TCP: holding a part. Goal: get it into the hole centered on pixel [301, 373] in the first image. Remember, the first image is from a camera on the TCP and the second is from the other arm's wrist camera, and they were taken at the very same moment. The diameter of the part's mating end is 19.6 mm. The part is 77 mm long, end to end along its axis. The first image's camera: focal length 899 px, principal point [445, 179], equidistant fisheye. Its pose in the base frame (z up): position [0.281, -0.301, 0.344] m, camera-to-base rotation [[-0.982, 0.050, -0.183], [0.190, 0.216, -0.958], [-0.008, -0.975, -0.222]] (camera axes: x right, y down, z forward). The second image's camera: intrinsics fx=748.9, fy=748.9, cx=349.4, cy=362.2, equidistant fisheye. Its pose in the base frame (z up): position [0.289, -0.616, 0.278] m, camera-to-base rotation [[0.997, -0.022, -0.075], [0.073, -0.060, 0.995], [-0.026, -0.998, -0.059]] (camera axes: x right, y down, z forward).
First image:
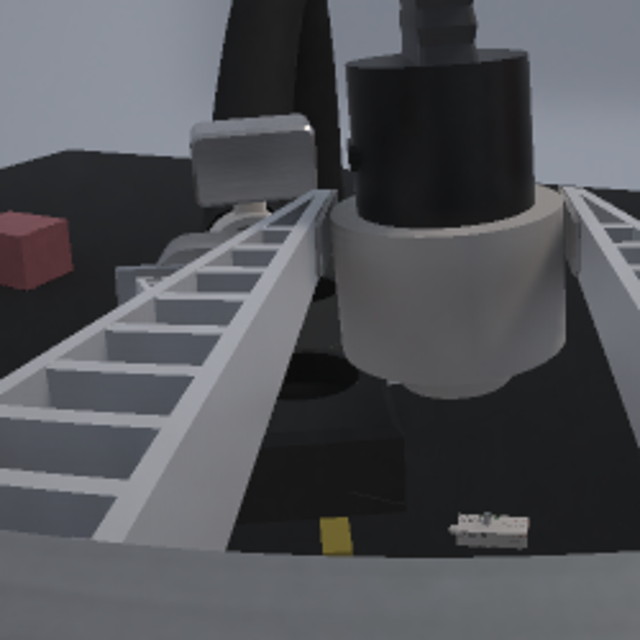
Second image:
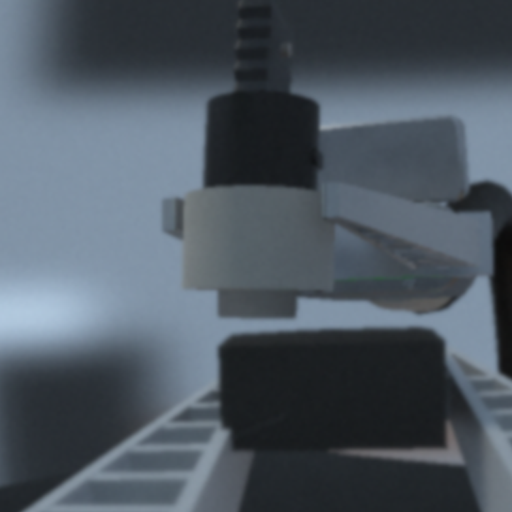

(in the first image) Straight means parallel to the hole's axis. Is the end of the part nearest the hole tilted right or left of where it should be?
right

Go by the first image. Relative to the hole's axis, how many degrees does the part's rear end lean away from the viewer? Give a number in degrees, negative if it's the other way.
+1

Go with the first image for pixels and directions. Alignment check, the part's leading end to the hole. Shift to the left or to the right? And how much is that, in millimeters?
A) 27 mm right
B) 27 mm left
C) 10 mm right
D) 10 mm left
B

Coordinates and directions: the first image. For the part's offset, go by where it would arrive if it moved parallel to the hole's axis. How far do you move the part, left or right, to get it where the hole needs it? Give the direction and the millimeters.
27 mm left

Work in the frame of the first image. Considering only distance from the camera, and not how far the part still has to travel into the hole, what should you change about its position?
Move it farther from the camera

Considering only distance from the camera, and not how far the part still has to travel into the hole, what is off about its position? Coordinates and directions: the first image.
It is too close to the camera

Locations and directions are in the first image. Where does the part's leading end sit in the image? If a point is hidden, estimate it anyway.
[456, 374]

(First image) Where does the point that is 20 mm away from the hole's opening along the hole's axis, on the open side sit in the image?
[294, 267]

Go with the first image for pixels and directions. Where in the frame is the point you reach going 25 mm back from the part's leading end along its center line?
[447, 232]

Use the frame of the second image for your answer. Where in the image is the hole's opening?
[359, 328]

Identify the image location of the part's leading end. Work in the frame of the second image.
[256, 317]

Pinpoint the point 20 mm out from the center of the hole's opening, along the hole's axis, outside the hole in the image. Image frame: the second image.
[357, 239]

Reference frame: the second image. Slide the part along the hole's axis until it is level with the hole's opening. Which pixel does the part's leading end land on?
[257, 330]

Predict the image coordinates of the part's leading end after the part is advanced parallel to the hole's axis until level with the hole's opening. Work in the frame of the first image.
[456, 391]
